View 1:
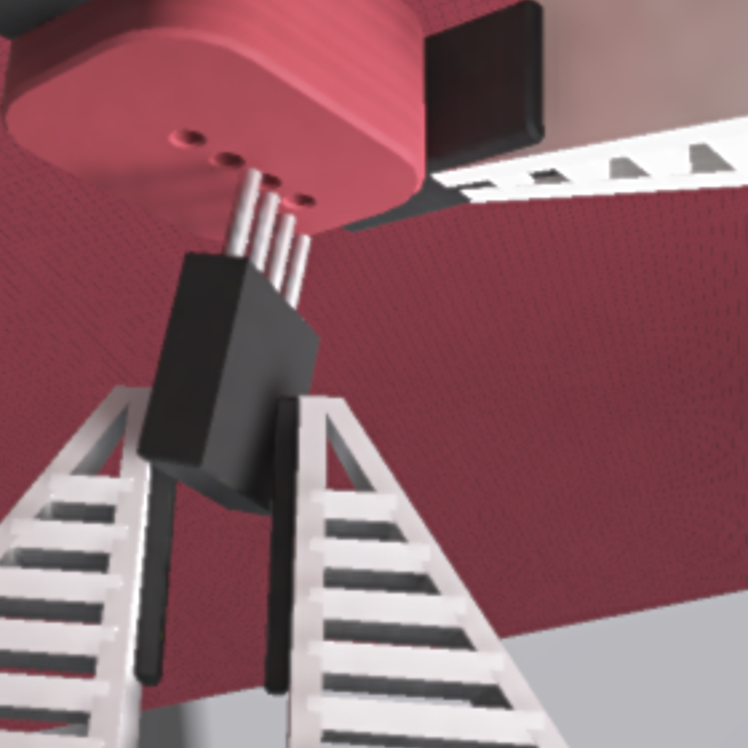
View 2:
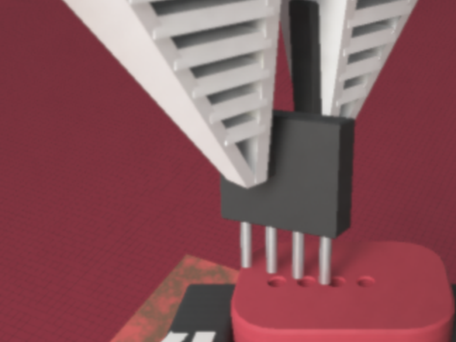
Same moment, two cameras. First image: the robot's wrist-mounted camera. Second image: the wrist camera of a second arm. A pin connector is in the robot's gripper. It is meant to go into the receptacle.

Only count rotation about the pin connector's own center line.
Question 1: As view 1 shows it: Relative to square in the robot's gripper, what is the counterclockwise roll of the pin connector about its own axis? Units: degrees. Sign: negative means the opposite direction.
19

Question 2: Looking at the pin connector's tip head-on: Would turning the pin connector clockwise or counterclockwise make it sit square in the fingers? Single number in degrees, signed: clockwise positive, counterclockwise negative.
-19

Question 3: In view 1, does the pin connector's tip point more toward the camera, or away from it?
Away
